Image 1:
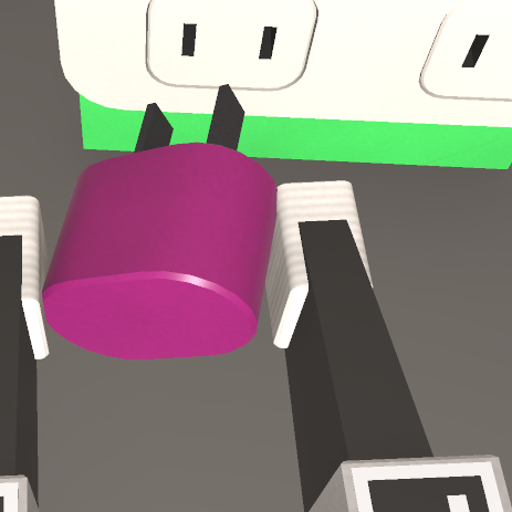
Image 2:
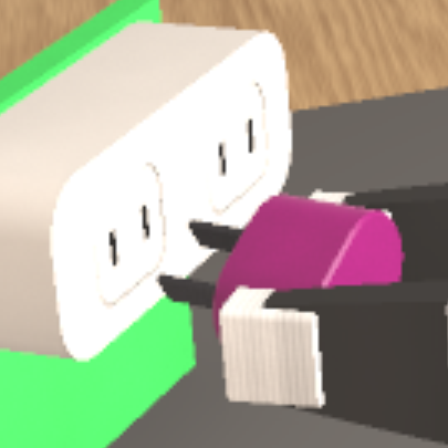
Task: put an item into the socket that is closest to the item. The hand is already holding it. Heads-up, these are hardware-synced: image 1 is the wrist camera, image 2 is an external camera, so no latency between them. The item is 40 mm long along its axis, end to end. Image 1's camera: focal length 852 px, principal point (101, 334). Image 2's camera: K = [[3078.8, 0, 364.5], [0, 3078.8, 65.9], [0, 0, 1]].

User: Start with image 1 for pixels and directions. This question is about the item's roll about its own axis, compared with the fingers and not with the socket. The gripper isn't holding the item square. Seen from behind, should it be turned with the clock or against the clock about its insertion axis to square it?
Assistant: It should be turned with the clock.

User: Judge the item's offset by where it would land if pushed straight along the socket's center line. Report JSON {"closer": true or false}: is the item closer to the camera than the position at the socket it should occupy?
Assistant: {"closer": false}

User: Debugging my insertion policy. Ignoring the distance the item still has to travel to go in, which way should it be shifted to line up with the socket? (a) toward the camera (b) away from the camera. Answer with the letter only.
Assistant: a

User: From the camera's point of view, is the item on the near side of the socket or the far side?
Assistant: The far side.

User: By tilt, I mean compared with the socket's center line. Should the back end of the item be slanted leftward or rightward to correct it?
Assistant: It should be slanted rightward.

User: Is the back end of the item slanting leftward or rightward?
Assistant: It slants leftward.

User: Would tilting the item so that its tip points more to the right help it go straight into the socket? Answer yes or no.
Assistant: no

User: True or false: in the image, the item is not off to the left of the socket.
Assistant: False

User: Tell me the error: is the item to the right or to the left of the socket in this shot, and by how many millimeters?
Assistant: To the left, 5 millimeters

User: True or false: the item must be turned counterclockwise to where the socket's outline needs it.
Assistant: False

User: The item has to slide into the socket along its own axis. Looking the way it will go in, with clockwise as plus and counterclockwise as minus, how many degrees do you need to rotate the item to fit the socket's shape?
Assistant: +30°
